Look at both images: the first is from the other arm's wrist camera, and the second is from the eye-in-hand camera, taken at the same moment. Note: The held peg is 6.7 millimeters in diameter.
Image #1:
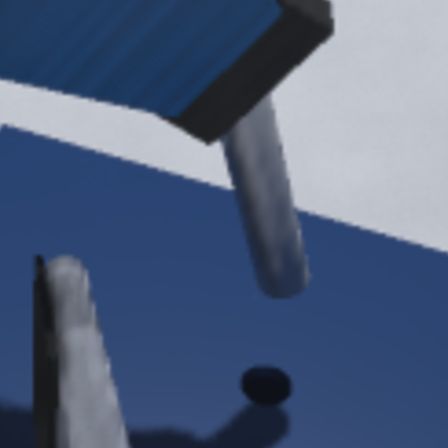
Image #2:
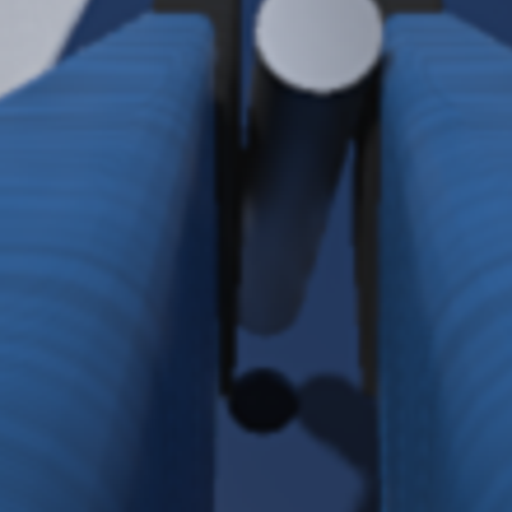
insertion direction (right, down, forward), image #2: [-0.02, 0.62, 0.79]
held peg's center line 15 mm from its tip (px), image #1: (265, 201)
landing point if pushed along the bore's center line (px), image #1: (267, 385)
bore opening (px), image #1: (266, 385)
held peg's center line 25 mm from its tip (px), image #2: (279, 227)
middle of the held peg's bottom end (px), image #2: (264, 298)

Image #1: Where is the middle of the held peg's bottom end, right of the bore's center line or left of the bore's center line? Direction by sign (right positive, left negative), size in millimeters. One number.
0.2
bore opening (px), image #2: (263, 401)
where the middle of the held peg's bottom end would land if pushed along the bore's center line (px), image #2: (263, 399)
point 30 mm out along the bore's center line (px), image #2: (264, 260)

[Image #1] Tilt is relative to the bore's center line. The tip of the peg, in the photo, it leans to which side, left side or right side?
right

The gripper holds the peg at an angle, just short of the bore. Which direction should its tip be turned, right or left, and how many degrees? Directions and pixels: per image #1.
Left, 13 degrees
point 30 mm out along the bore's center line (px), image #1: (288, 237)
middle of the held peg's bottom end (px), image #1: (283, 278)

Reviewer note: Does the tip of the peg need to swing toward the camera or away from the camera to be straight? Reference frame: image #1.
The tip needs to swing 4° toward the camera.

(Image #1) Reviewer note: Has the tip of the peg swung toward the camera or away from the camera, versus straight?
The tip has swung 4° away from the camera.
